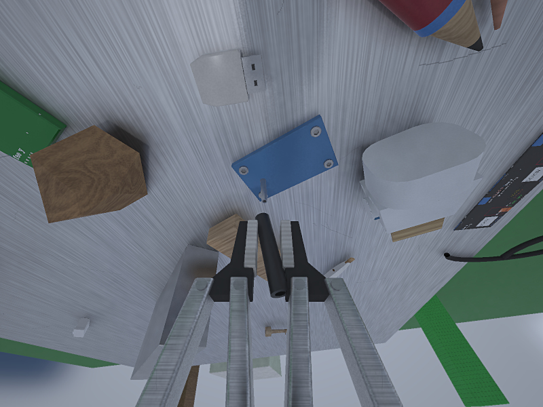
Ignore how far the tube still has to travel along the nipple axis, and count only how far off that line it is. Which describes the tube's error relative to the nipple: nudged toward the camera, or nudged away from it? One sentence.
It's nudged away from the camera.
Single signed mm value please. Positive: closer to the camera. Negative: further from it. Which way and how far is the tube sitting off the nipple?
-4.3
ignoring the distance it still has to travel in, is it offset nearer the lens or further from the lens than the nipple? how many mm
further from the lens, 4.3 mm
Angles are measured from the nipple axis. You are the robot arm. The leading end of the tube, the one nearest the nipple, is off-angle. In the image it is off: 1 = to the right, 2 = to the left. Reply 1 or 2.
2
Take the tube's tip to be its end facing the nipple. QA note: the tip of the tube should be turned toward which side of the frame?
Right
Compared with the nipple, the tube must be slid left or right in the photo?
Right
